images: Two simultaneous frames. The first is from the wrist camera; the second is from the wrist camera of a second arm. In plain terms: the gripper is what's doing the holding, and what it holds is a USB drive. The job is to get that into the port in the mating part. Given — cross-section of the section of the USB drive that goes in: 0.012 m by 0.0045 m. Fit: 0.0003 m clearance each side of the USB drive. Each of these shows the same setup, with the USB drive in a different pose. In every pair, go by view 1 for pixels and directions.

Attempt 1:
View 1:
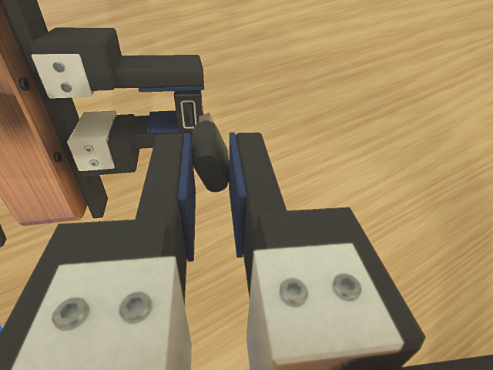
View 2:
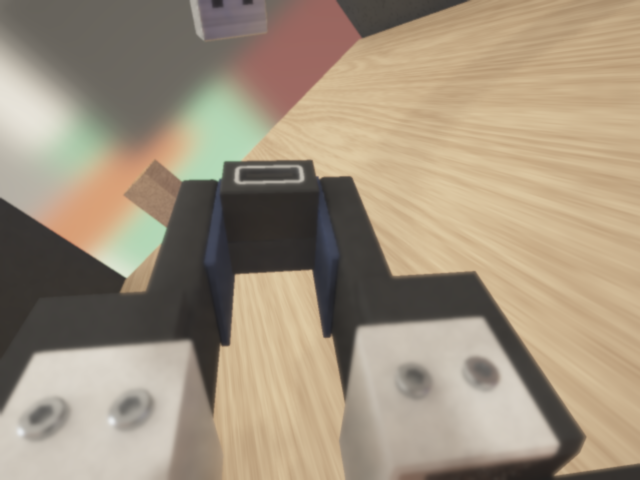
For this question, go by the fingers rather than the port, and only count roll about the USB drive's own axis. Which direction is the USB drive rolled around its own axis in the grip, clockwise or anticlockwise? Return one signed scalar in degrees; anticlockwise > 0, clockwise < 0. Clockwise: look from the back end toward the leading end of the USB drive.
23
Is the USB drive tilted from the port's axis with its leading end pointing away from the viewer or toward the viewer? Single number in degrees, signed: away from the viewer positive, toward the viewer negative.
2
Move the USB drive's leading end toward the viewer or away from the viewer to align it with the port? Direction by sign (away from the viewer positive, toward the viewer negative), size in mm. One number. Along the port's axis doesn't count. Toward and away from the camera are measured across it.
6.2
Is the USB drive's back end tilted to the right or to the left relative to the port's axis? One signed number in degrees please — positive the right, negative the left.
-1
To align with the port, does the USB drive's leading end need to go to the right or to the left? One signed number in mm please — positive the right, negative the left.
-9.5
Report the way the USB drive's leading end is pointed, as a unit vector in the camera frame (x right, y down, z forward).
[-0.11, -0.59, 0.80]

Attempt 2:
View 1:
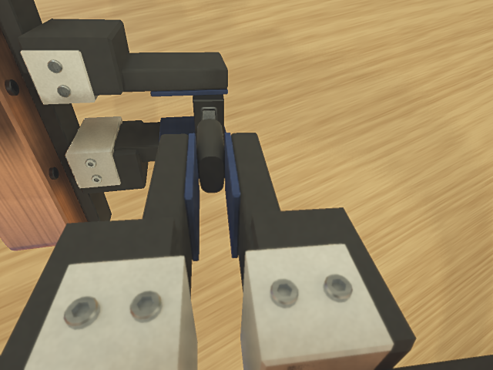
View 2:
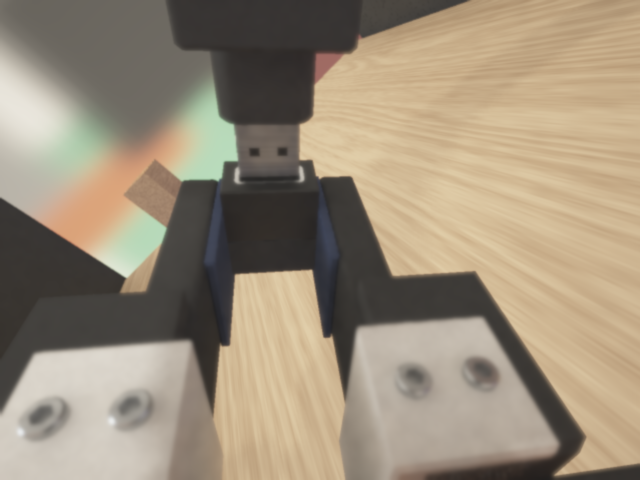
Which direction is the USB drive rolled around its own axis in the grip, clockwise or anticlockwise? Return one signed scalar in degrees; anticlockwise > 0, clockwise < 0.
0
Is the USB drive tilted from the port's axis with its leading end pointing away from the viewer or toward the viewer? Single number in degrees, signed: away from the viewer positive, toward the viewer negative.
0
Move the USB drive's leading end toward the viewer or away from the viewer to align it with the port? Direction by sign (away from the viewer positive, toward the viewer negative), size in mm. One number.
0.0
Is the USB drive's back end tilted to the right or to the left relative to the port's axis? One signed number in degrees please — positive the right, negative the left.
0
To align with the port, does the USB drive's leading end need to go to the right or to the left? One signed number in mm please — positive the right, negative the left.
0.0
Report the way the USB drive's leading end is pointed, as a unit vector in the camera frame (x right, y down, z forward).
[-0.13, -0.63, 0.77]
